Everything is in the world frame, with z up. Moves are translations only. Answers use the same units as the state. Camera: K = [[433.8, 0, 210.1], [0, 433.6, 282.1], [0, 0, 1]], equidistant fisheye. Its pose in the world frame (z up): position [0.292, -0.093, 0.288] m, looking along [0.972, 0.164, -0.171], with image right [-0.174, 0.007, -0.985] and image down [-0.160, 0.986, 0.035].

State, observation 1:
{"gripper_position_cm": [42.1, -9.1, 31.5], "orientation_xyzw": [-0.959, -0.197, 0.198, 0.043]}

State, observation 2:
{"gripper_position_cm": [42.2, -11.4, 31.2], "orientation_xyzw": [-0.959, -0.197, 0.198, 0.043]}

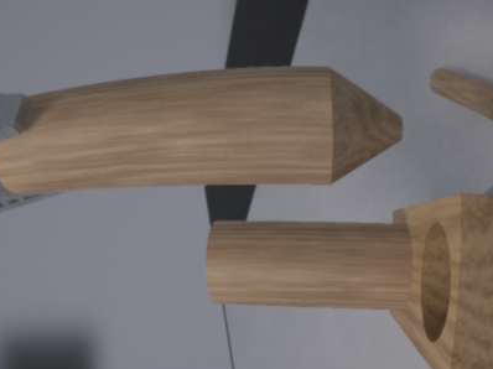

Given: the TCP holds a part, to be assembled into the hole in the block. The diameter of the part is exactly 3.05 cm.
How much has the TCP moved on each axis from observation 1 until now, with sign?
[0.1, -2.3, -0.3]
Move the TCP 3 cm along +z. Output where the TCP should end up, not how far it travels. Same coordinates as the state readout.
[42.2, -11.4, 34.2]
